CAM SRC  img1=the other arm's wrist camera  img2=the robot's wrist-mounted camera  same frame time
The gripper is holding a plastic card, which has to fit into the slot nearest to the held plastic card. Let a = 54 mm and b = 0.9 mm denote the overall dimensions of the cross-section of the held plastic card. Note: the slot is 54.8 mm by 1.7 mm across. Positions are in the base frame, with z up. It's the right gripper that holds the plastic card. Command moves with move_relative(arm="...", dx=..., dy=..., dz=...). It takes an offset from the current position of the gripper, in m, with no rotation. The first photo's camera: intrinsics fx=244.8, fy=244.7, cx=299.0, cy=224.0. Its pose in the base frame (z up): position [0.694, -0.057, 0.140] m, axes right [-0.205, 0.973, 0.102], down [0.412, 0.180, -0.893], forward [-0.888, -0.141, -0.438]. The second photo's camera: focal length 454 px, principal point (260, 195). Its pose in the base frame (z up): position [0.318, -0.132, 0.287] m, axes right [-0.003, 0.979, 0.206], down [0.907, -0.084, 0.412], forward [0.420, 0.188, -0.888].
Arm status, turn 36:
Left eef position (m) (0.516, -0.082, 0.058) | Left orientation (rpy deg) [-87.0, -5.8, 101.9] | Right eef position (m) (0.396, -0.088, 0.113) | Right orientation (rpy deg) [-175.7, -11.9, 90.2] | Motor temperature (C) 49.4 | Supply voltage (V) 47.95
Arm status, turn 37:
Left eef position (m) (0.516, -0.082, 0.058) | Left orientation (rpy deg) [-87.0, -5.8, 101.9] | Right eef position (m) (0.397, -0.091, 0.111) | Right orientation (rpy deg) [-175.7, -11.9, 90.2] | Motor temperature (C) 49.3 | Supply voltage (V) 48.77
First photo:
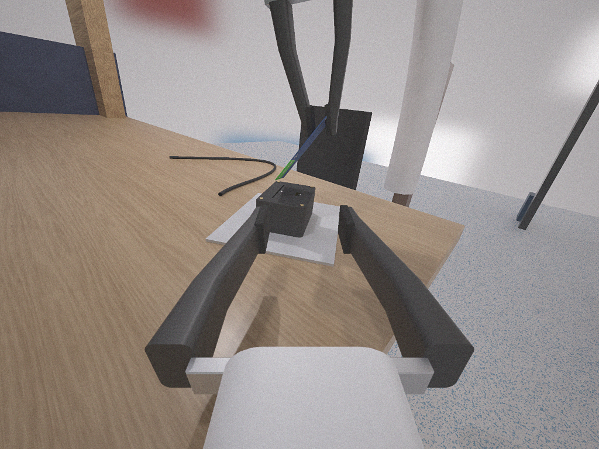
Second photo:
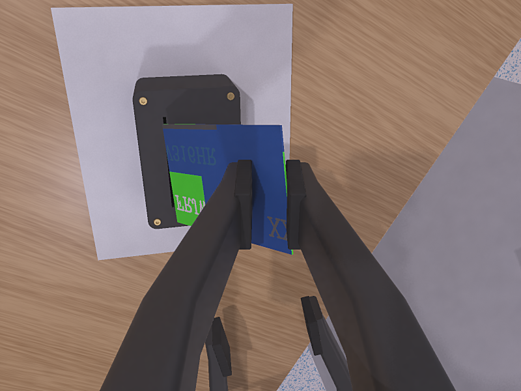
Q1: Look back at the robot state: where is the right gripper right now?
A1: (0.397, -0.091, 0.111)

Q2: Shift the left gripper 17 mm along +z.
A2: move_relative(arm="left", dx=0.000, dy=0.000, dz=0.017)

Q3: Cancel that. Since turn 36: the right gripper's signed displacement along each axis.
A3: (0.001, -0.003, -0.002)
